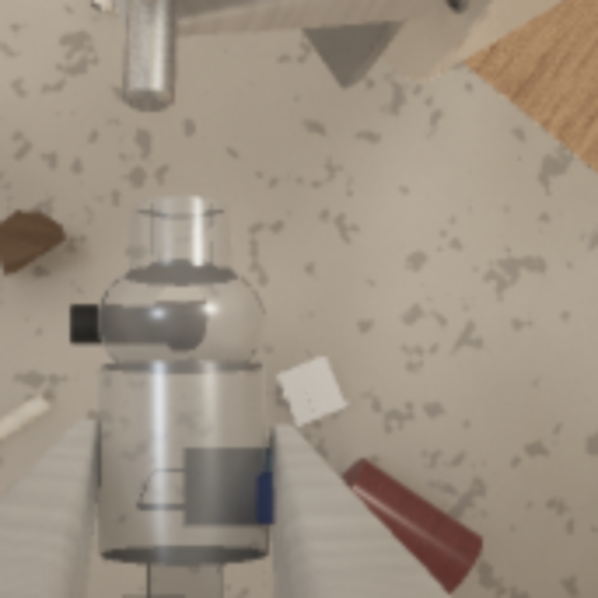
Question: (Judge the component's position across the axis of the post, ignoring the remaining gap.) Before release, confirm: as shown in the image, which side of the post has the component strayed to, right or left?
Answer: Right
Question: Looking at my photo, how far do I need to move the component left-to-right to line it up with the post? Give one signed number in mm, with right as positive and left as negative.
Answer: -4.6 mm
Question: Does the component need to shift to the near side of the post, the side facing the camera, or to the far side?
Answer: far
